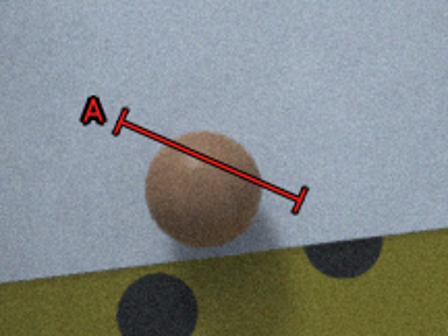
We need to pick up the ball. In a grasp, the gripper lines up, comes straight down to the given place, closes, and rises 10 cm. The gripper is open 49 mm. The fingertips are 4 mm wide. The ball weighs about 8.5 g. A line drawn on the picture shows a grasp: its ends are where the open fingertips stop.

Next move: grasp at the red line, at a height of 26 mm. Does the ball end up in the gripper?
No.
